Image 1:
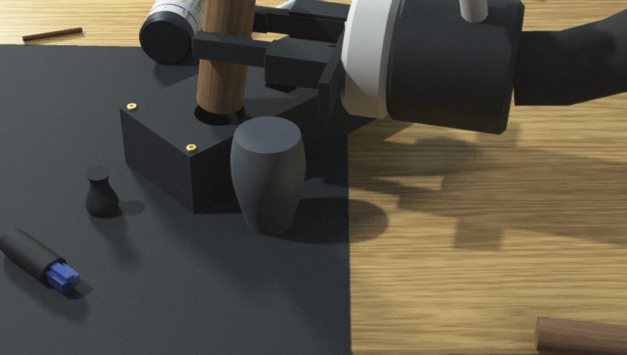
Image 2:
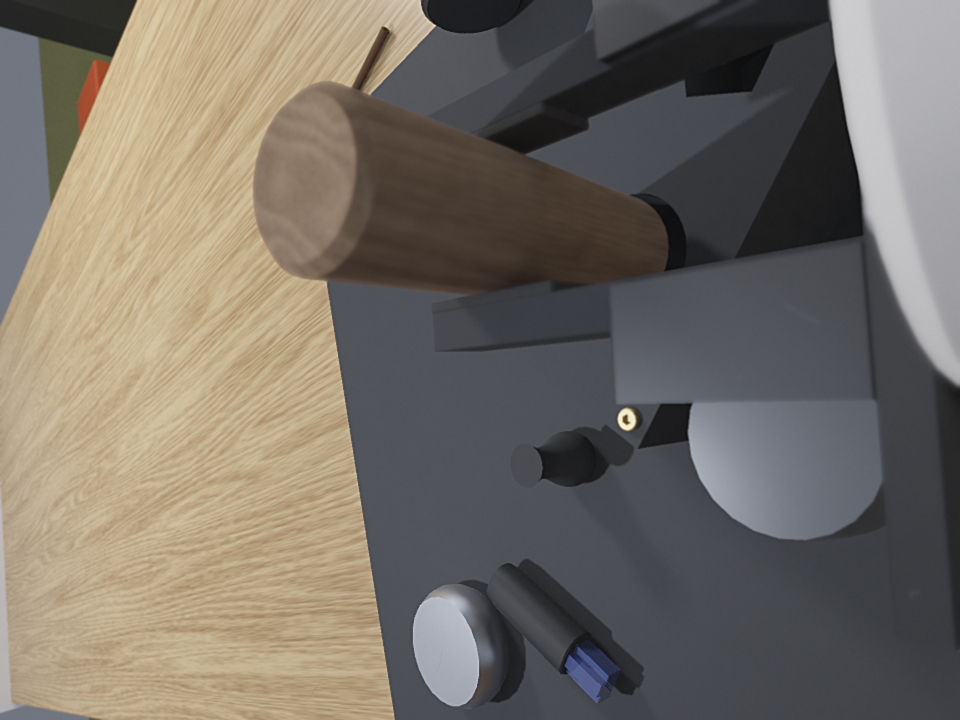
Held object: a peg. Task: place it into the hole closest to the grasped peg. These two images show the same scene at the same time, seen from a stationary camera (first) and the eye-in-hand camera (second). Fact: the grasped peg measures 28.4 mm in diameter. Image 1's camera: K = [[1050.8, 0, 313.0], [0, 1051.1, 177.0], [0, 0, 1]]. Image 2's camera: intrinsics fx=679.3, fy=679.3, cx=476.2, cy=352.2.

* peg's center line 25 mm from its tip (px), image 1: [223, 68]
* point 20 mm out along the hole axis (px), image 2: [583, 246]
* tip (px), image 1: [219, 103]
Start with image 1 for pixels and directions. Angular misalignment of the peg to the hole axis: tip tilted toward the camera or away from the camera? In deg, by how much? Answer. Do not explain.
3.2 degrees away
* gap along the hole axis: 7 mm
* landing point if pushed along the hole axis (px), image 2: [633, 256]
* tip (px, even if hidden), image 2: [618, 254]
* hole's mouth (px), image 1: [219, 111]
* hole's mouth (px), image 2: [632, 254]
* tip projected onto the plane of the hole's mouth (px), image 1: [220, 112]
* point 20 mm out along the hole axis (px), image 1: [218, 83]
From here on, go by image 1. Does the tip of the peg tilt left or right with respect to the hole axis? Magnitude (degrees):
7.2 degrees left
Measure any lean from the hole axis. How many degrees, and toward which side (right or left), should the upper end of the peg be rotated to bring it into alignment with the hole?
7.2° to the left
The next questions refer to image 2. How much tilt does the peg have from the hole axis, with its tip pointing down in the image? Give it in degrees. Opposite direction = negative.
1.9
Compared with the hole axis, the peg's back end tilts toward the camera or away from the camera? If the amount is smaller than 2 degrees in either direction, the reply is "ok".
toward
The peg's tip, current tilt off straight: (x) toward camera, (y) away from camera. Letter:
y
